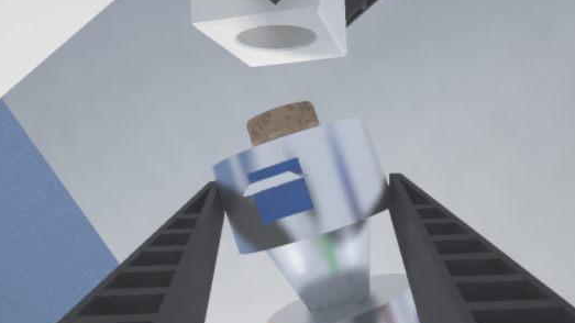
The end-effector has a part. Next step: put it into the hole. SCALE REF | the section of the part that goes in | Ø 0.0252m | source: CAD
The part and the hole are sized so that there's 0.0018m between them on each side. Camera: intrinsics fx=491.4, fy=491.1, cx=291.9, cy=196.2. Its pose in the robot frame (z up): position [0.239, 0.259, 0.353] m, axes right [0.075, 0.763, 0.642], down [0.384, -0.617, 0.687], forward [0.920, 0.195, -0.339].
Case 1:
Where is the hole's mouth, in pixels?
(275, 39)
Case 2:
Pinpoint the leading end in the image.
(278, 113)
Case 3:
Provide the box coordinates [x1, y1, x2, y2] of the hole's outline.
[236, 25, 314, 51]
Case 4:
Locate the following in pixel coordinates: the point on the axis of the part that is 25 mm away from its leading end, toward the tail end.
(300, 179)
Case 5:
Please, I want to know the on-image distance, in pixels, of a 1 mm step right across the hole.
2.7
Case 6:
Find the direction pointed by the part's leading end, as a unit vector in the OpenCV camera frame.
[-0.31, -0.95, 0.00]
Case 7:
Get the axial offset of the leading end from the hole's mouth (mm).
27.8
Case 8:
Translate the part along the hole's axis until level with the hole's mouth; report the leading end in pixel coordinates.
(275, 35)
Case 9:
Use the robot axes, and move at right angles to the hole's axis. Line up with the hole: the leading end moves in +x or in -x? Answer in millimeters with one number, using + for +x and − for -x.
+3.7
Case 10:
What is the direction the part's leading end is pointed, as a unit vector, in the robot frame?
[-0.39, 0.35, -0.85]
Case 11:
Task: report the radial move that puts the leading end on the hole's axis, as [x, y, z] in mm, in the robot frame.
[3.7, 0.7, -1.4]
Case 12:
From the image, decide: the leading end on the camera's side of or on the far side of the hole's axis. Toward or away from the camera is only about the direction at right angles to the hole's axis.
Camera's side
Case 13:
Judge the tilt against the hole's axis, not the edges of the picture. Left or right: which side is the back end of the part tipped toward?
Right
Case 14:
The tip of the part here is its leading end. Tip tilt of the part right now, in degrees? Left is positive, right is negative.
+15.5°
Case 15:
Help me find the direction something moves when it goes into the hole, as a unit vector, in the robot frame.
[-0.39, 0.58, -0.71]
